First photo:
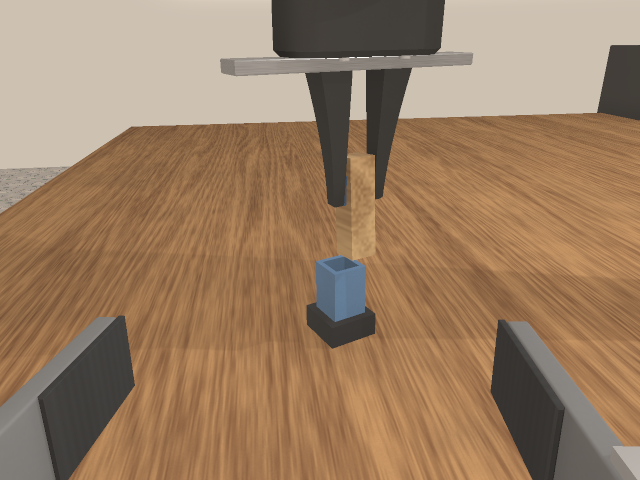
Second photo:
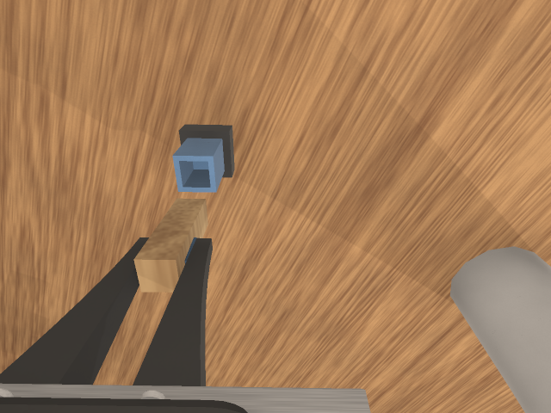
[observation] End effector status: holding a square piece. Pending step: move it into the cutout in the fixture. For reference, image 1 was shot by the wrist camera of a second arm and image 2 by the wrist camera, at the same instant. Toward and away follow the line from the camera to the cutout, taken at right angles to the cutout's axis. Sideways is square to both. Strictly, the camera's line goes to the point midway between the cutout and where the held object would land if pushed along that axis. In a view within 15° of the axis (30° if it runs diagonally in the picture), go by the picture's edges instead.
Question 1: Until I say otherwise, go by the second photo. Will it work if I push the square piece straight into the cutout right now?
Not yet. Tilt the square piece's tail end 4° away from the viewer, pivoting on its tip. Shift the square piece 0.008 m to the left and 0.014 m toward the viewer. Then guide it straight in.
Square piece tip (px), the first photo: [356, 253]
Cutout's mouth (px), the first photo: [340, 263]
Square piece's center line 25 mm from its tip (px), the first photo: [355, 209]
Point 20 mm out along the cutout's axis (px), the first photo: [340, 232]
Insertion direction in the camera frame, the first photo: [0.01, 0.93, 0.38]
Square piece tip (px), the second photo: [192, 211]
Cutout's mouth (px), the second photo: [195, 174]
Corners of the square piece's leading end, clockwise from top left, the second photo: [176, 198], [205, 198], [208, 224], [180, 223]
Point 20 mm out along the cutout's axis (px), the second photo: [185, 191]
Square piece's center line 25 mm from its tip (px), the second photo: [179, 235]
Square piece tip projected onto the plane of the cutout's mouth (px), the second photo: [198, 200]
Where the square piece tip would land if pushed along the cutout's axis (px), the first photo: [355, 274]
